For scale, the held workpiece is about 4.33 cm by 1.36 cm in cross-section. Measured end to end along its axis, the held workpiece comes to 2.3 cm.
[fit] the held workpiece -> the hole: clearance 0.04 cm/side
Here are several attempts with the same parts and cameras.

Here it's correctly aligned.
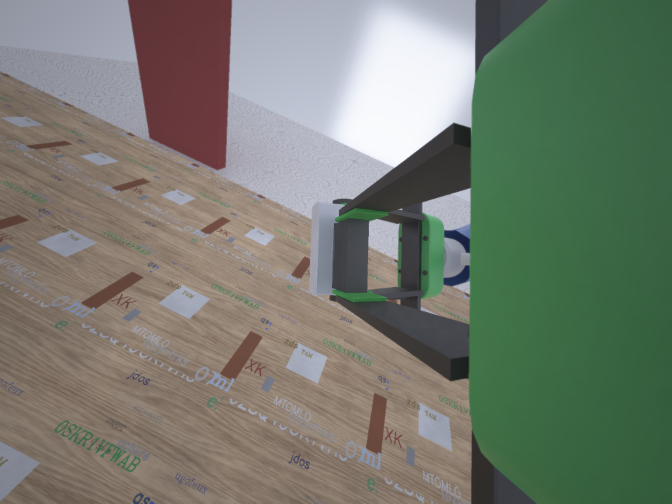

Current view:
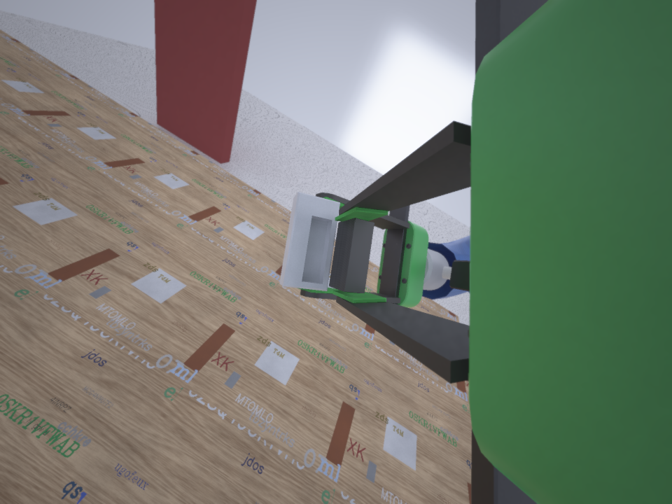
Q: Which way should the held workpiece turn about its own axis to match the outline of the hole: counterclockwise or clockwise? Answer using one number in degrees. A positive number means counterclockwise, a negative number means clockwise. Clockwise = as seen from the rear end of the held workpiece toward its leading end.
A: 0.0
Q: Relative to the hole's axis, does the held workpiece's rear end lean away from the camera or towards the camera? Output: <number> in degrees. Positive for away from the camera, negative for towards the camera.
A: +3.5
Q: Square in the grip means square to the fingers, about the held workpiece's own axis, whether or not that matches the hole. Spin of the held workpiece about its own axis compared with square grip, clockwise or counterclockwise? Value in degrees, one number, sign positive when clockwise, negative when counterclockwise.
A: +6.8
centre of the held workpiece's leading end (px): [342, 255]
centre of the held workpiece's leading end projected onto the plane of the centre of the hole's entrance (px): [340, 255]

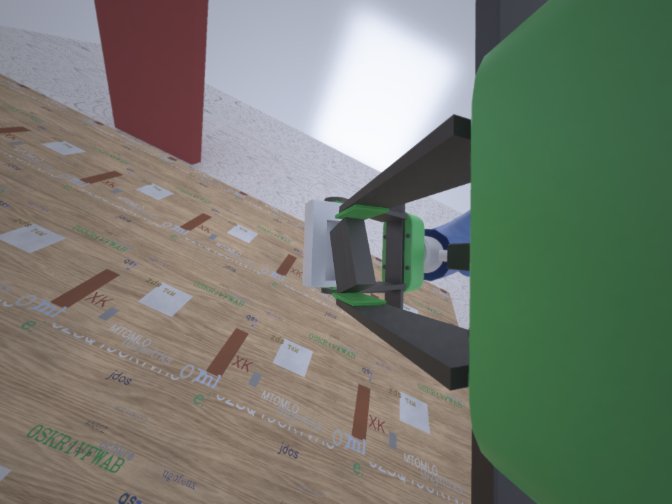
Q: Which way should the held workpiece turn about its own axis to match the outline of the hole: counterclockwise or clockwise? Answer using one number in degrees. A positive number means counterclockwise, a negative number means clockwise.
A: 0.0
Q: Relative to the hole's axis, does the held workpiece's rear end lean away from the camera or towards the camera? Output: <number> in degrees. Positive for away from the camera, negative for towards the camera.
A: +4.4
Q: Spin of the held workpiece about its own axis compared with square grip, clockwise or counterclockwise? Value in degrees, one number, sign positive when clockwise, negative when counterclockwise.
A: +0.6
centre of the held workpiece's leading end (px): [342, 262]
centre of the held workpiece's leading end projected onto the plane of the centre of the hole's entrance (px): [334, 261]

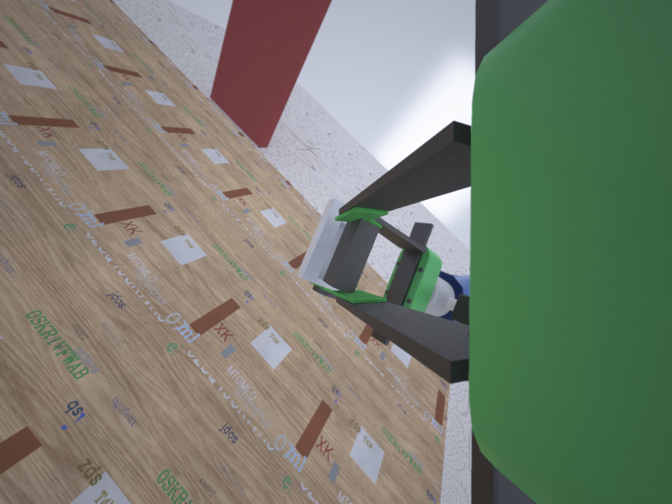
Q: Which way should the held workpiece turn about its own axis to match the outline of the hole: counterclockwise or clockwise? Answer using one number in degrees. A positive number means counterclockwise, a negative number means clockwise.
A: 0.0
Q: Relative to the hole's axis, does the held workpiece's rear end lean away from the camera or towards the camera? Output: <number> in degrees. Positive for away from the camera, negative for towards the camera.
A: 0.0
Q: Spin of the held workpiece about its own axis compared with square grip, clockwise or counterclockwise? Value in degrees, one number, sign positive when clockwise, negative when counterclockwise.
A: +20.3
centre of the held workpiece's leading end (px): [343, 254]
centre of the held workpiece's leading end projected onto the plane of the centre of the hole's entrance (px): [338, 253]

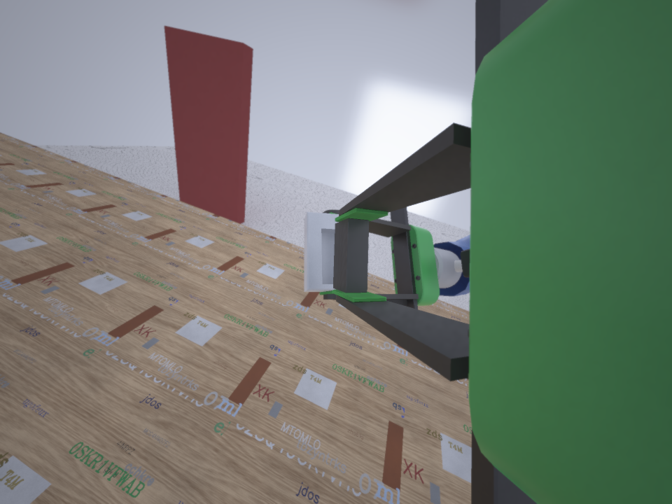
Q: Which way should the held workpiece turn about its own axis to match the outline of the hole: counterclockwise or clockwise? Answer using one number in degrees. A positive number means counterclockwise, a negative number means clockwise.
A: 0.0
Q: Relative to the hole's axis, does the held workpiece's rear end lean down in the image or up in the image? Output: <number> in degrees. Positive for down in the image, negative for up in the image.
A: +11.7
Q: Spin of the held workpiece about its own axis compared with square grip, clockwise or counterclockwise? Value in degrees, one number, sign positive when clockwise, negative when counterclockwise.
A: 0.0
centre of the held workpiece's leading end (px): [343, 256]
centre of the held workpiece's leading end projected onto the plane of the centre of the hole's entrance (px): [334, 262]

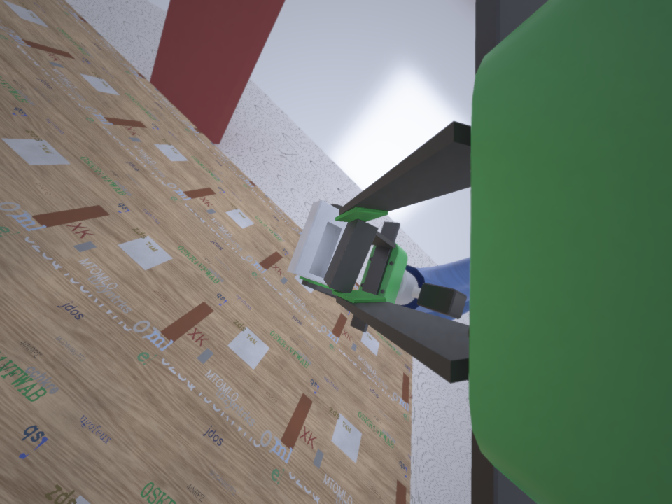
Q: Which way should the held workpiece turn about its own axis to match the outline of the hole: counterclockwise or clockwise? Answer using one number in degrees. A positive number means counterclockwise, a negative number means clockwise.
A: +0.5
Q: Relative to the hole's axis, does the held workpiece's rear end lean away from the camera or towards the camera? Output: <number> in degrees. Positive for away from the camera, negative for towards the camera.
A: -16.6
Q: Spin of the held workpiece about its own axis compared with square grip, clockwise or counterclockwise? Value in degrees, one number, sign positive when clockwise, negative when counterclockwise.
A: +20.3
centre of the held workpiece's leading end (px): [344, 253]
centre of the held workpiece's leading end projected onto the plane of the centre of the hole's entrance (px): [324, 252]
